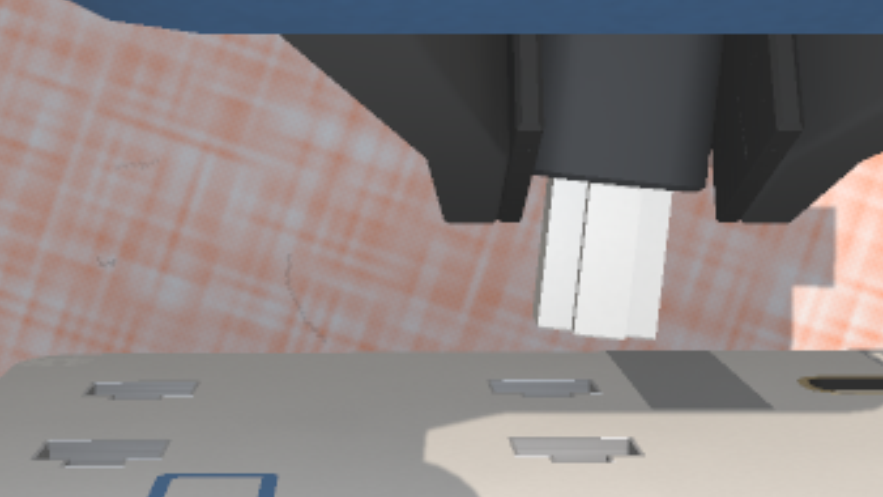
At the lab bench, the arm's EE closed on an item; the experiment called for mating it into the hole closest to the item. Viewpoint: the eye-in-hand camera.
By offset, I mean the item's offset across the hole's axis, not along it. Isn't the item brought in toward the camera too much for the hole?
No
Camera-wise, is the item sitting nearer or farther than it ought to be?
farther
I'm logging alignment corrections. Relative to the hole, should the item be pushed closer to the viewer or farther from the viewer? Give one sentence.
It should be pushed closer to the viewer.
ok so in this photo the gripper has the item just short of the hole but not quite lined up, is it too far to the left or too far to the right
too far to the right
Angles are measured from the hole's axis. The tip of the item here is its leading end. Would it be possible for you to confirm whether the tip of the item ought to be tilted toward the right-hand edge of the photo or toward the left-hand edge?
It ought to be tilted toward the right-hand edge.
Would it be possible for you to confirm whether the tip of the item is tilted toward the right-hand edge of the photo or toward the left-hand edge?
It is tilted toward the left-hand edge.
